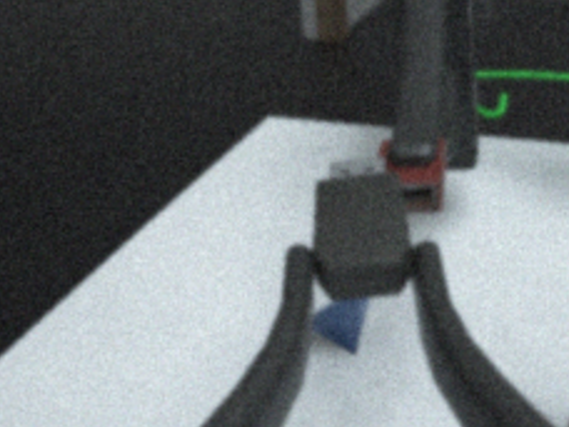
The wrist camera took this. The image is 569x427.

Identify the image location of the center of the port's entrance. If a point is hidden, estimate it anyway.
(406, 197)

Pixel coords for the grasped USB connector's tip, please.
(357, 167)

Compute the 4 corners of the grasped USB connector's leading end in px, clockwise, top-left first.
(329, 161), (383, 156), (384, 173), (332, 179)

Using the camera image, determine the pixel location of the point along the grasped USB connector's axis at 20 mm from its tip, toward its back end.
(360, 212)

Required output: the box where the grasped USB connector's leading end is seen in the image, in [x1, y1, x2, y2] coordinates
[329, 156, 384, 179]

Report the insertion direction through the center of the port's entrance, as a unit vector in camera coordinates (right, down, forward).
[0.18, -0.44, 0.88]

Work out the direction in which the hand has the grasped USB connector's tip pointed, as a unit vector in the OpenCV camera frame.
[0.00, -0.41, 0.91]

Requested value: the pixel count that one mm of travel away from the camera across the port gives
3.7

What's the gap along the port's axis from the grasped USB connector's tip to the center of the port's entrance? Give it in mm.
3.2 mm

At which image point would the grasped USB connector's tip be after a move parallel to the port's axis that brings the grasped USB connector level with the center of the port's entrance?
(359, 161)

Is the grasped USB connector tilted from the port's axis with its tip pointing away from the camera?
yes

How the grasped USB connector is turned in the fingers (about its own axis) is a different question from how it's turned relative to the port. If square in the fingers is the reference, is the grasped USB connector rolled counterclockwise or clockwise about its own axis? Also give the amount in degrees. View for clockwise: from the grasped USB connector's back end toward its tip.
5° counterclockwise

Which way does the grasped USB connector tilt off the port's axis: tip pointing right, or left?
left

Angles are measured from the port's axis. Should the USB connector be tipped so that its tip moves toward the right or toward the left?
Its tip should move toward the right.

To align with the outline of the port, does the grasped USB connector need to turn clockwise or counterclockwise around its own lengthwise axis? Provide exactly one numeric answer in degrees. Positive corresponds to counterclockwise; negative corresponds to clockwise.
0

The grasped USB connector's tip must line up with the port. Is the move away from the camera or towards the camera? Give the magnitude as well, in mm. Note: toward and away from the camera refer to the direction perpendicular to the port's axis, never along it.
6.4 mm away

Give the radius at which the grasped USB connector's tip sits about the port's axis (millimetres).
14.0
